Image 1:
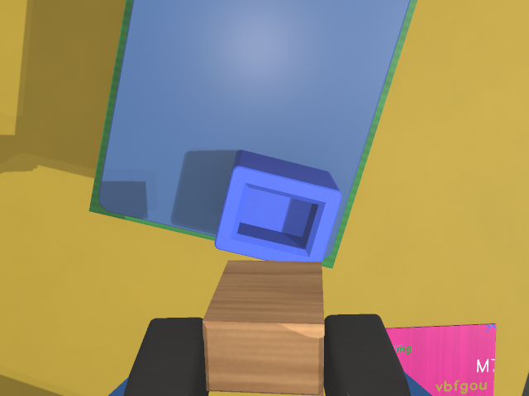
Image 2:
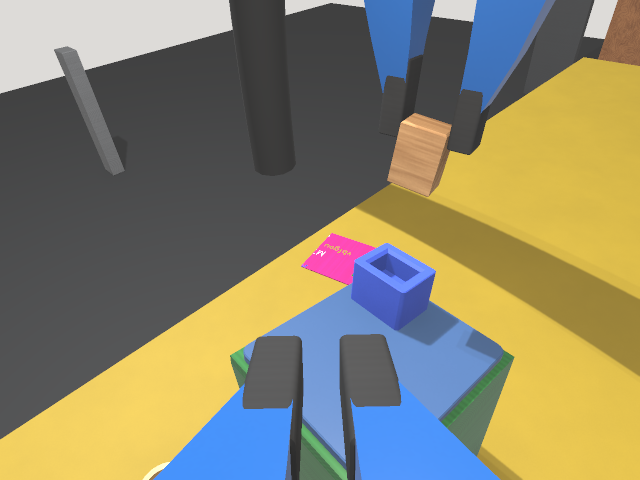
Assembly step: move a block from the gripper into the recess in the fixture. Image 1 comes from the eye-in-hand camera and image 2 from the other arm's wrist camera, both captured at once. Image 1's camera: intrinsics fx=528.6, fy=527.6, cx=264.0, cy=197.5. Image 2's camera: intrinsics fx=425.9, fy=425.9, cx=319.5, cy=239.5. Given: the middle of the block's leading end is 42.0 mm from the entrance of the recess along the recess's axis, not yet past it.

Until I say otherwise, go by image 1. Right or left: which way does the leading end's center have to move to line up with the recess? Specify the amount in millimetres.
Right, 1.9 mm

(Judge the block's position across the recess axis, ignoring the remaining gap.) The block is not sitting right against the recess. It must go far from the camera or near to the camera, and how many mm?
Far from the camera, by 0.7 mm.

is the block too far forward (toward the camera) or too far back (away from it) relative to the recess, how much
too far forward, 0.7 mm

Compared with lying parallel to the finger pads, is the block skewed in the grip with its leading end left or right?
Right

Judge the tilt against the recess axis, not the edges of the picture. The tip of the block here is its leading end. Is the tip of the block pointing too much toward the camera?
No

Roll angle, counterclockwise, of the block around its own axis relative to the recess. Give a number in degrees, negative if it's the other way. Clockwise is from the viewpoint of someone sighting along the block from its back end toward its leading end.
15

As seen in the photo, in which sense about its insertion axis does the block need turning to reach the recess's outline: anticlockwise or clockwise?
clockwise

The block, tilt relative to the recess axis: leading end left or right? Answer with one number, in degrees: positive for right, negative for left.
6

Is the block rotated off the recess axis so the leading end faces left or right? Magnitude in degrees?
Right, 6°

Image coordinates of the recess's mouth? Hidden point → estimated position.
(277, 220)

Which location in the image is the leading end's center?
(275, 287)

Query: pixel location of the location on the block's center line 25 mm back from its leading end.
(263, 359)

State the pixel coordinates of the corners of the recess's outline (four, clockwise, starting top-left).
(248, 188), (319, 206), (305, 251), (236, 235)

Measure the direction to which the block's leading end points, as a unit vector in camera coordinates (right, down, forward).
[0.09, -0.25, 0.96]

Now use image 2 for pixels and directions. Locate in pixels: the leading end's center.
(412, 184)

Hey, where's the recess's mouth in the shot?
(394, 265)

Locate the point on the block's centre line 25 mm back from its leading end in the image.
(429, 124)

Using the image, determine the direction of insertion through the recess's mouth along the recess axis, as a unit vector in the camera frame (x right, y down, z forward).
[-0.03, 0.83, 0.56]

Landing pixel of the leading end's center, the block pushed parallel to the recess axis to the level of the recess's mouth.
(398, 267)

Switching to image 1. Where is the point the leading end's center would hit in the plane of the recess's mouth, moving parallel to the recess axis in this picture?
(270, 218)
